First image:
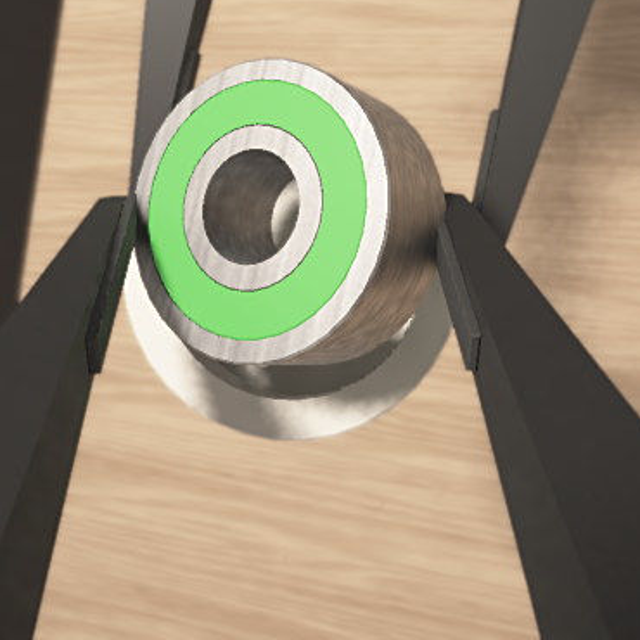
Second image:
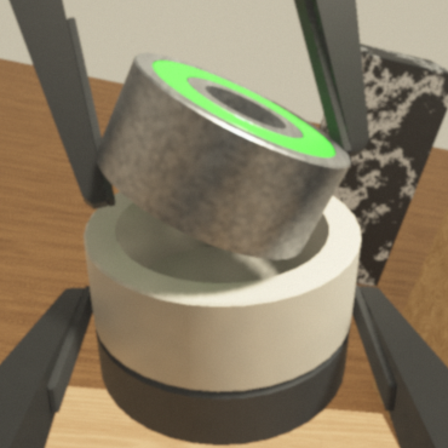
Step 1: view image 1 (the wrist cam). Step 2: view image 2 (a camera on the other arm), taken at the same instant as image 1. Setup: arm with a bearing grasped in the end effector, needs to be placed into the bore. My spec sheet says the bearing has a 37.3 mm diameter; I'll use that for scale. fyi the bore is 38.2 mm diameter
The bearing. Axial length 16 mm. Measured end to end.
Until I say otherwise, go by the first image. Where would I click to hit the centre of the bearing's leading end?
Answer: [315, 222]

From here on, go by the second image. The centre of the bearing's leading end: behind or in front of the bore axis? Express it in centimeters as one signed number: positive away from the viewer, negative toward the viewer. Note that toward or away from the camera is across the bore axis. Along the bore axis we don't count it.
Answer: -0.5

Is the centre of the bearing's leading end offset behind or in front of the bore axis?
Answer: In front

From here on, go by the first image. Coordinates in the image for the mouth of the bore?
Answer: [289, 261]

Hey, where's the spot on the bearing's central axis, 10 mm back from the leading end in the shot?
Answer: [276, 212]

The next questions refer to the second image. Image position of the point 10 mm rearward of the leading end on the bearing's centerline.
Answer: [229, 141]

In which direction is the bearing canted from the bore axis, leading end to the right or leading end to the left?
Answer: Left

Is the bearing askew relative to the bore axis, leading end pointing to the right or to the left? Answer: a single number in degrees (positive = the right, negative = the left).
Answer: -25

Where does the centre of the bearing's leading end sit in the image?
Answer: [203, 195]

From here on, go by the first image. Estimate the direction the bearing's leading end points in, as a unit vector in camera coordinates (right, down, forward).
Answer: [0.53, 0.21, 0.82]

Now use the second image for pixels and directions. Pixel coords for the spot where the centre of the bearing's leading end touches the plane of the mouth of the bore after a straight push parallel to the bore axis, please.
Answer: [204, 238]

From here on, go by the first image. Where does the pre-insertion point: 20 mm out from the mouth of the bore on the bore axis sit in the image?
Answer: [275, 245]

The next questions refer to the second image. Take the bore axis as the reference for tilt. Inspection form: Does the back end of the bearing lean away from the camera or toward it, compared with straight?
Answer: The back end leans 6° away from the camera.

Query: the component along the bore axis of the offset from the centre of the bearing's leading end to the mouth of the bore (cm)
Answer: 0.8

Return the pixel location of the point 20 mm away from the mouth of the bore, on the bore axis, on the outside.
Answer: [221, 116]

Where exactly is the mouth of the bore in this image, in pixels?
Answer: [222, 223]

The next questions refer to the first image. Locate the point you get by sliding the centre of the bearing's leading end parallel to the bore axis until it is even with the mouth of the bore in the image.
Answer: [319, 230]

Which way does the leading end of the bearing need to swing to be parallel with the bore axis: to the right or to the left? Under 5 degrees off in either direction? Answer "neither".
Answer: Left

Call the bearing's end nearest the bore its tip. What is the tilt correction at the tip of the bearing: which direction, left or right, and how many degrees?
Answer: Left, 26°
